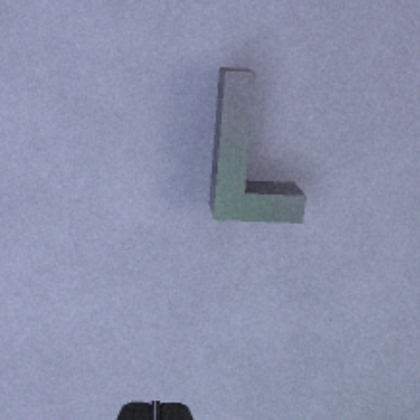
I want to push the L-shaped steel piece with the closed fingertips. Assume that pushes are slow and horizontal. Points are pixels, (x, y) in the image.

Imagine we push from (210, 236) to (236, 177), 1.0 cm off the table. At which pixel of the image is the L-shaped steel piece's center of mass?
(242, 161)

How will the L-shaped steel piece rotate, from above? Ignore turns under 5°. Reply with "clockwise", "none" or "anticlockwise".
none
